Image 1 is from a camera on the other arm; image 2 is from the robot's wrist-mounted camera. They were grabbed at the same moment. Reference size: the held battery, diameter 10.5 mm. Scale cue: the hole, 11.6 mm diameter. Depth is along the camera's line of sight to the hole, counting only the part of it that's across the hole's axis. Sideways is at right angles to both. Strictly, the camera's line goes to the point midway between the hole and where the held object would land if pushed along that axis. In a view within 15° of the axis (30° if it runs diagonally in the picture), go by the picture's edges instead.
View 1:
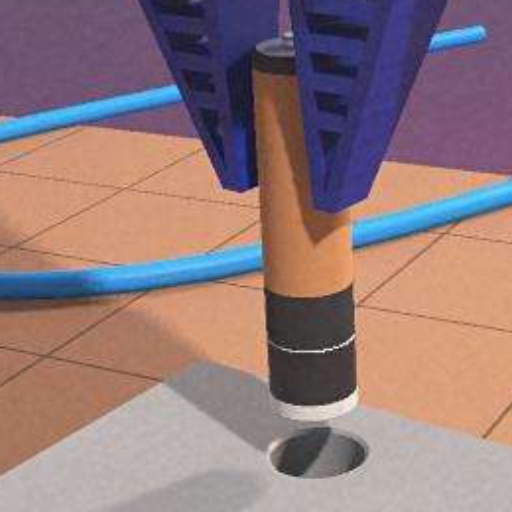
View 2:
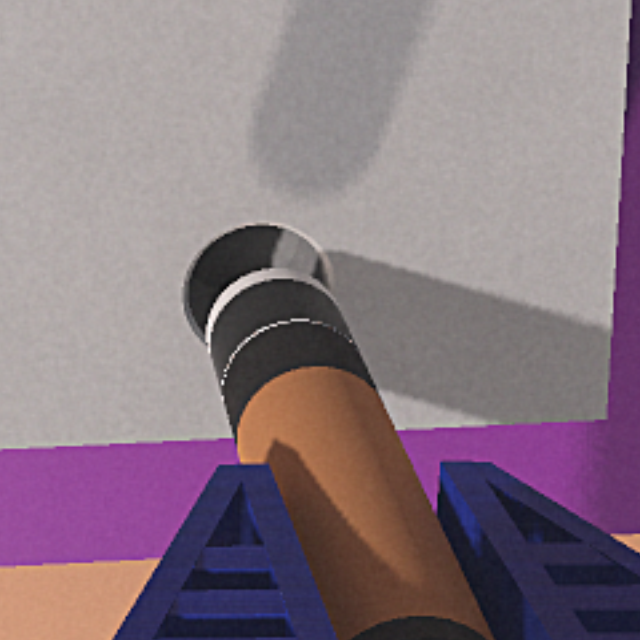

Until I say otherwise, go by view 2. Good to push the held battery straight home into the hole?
Yes. It's lined up and straight, so guide it straight in.
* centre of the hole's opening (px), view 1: [317, 452]
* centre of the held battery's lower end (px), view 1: [314, 402]
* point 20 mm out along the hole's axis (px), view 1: [310, 297]
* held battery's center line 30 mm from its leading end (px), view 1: [303, 163]
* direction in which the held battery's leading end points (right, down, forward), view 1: [0.04, 0.97, 0.23]
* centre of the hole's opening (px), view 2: [259, 293]
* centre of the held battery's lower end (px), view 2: [273, 328]
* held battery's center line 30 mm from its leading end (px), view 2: [361, 564]
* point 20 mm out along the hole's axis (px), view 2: [307, 422]
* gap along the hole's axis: 6.6 mm
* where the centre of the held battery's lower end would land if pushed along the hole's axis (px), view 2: [259, 290]
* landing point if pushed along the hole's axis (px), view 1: [316, 452]
